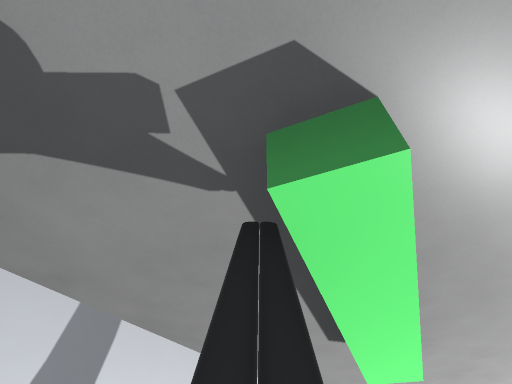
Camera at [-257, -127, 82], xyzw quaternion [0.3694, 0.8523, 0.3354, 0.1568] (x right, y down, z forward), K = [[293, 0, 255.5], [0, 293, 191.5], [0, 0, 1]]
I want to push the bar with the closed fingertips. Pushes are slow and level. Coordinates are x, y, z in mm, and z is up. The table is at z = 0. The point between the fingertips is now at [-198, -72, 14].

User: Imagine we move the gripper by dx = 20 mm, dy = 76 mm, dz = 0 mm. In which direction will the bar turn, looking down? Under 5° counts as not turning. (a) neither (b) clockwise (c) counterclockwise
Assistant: a

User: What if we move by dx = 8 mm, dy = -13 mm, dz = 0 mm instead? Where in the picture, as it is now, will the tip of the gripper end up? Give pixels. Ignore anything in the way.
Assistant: [218, 220]
